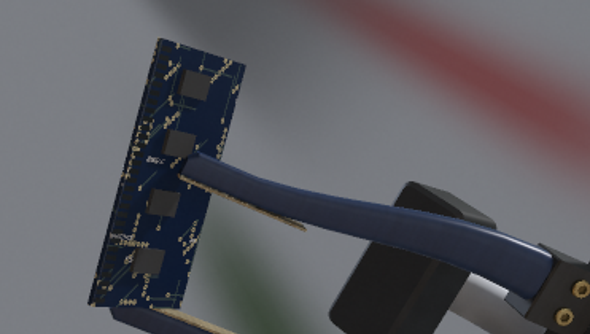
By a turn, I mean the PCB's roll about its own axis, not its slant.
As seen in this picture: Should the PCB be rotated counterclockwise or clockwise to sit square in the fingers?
clockwise
